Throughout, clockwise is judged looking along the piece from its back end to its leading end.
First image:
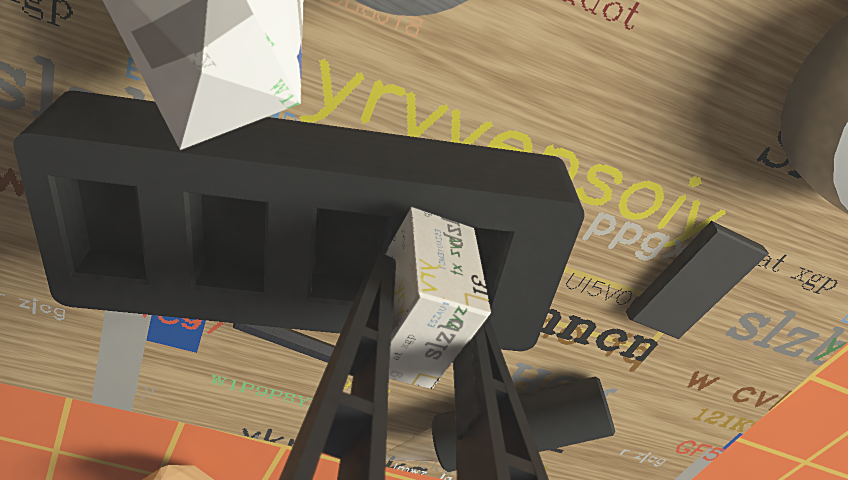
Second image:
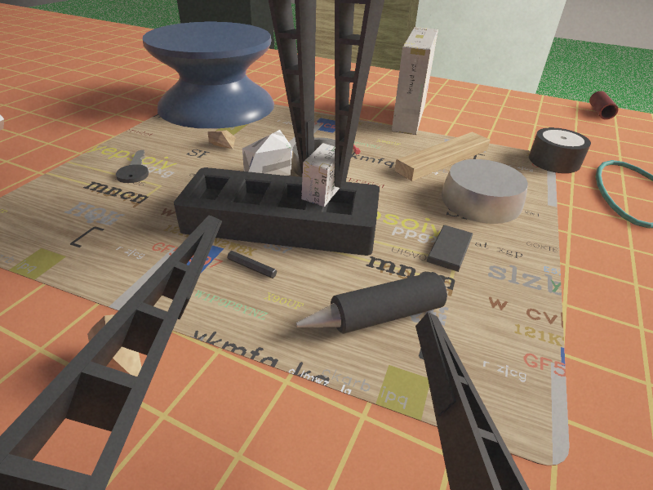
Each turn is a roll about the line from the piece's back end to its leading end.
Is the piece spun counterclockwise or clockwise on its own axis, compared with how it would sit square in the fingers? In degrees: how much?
counterclockwise, 3°

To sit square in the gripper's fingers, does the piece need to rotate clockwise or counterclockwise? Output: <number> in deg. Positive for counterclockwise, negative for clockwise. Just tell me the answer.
-3
